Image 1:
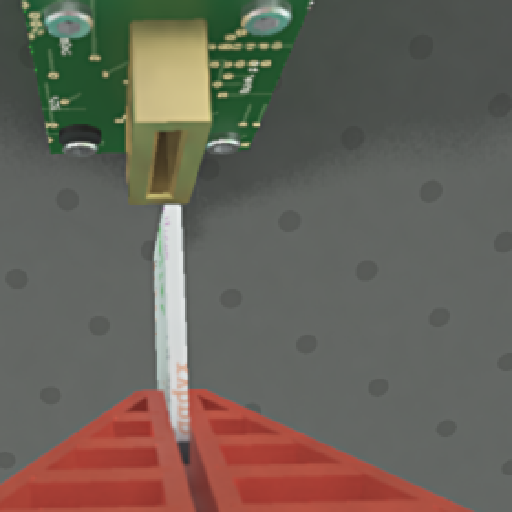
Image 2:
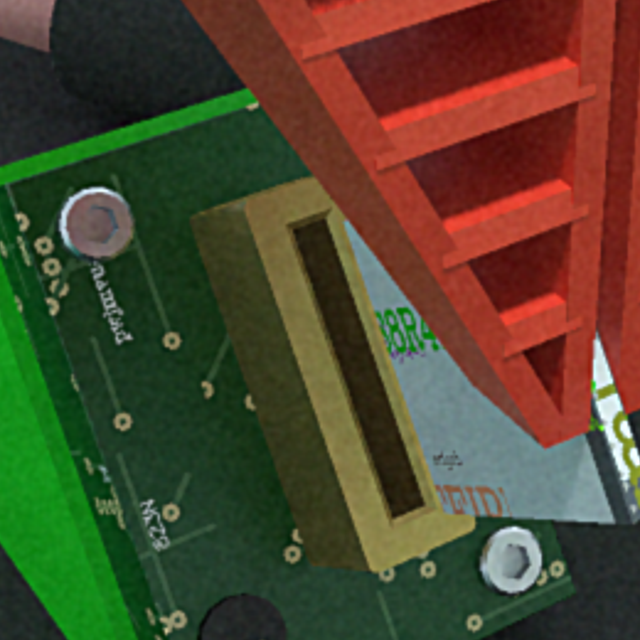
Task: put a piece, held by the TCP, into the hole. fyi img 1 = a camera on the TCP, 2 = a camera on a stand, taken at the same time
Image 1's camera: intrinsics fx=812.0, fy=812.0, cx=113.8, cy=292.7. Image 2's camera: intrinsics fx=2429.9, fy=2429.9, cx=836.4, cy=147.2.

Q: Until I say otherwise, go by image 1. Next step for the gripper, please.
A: It's lined up and straight, so slide it straight in.

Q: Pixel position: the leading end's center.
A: (165, 232)

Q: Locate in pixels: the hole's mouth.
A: (164, 168)

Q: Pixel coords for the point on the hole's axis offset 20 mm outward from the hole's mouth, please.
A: (170, 305)

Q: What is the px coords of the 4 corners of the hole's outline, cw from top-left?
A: (159, 132), (183, 132), (169, 196), (150, 197)

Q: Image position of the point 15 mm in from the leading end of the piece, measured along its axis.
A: (169, 338)

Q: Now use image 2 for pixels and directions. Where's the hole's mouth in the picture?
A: (362, 368)

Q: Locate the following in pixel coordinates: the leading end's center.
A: (404, 363)

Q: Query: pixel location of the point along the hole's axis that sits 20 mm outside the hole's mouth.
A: (463, 360)

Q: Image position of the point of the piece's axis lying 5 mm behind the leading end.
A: (430, 361)

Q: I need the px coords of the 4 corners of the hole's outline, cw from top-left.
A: (294, 229), (328, 217), (428, 505), (395, 519)

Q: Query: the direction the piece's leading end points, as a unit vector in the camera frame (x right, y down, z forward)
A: [-0.53, 0.10, 0.84]

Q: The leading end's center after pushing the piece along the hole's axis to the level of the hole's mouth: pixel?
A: (359, 367)

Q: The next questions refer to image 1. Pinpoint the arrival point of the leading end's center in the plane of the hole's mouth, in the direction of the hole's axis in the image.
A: (163, 167)
